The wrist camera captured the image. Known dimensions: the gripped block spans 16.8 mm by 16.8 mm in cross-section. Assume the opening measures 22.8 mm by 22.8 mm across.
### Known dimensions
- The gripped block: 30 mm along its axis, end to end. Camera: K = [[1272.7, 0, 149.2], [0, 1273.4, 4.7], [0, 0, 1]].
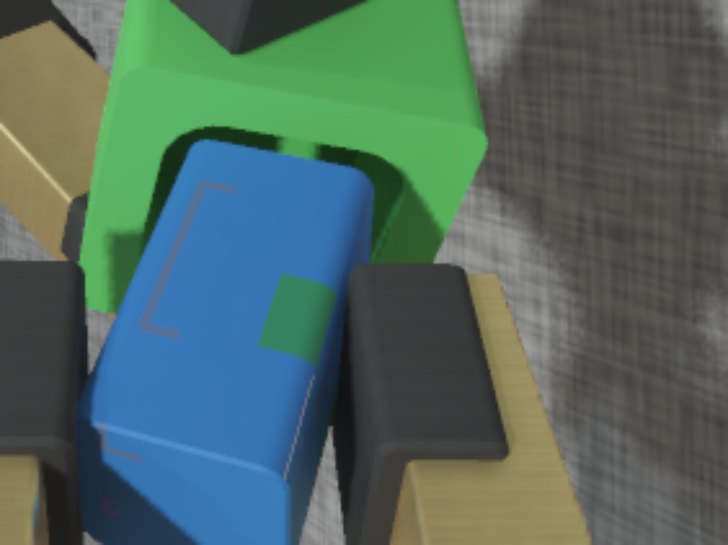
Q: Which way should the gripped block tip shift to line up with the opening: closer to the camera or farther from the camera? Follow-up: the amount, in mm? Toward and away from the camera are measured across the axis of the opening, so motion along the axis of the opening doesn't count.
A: farther, 4.0 mm
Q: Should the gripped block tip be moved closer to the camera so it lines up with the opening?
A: no
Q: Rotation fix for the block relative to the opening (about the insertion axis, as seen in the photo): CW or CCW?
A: CW
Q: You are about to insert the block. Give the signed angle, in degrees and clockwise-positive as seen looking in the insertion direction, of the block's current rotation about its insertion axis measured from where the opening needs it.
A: -13°
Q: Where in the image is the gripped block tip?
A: (280, 217)
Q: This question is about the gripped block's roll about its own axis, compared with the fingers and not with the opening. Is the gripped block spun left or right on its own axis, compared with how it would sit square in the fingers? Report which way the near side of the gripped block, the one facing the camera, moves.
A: left
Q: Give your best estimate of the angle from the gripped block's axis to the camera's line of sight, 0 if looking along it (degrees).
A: 49 degrees
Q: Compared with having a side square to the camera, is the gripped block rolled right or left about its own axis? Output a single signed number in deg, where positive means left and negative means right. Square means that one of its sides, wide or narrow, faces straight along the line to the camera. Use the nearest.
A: 13
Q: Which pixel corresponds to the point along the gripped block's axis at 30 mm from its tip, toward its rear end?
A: (179, 507)
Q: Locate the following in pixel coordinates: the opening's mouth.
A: (267, 224)
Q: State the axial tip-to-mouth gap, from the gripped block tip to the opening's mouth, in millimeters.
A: 2.9 mm
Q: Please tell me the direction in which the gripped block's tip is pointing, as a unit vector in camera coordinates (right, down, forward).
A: [0.32, -0.59, 0.74]
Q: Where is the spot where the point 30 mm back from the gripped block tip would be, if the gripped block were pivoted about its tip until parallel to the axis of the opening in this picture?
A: (284, 520)
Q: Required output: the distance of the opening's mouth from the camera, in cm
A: 12.3 cm
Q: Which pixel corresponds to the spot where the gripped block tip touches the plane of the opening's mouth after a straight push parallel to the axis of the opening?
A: (279, 194)
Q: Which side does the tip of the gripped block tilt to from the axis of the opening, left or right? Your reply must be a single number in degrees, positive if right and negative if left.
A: 15
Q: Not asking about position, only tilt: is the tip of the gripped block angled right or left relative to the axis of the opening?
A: right
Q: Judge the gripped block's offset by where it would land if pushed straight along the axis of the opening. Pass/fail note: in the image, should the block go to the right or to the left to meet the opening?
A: To the left
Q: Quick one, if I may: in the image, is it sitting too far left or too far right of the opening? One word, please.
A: right
